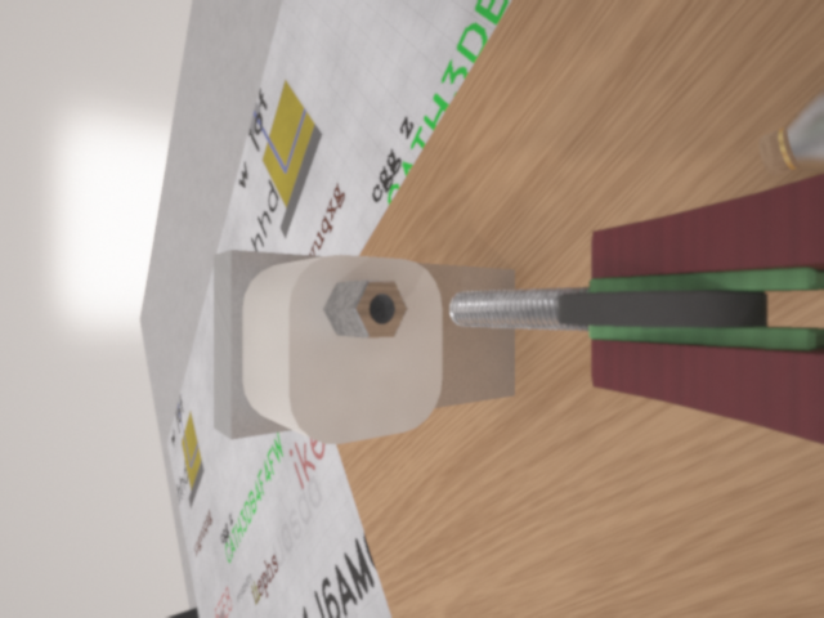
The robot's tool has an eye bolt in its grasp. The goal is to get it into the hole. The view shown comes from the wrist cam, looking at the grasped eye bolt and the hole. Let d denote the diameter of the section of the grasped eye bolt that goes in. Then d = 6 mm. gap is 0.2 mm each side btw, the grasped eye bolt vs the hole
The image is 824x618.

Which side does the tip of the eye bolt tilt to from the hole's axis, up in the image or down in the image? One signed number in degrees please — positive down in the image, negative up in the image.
0.0
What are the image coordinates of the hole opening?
[382, 308]
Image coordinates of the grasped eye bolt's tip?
[461, 308]
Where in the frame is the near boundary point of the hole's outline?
[369, 308]
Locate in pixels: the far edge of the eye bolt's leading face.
[474, 308]
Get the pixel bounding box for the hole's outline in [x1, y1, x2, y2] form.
[369, 293, 394, 324]
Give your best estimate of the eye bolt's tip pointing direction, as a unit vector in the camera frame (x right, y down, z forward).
[-0.60, 0.00, 0.80]
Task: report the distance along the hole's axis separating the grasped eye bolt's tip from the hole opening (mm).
24.1 mm
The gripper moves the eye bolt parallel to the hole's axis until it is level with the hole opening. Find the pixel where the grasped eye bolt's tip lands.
[382, 308]
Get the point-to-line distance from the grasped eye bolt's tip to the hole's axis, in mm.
0.0 mm
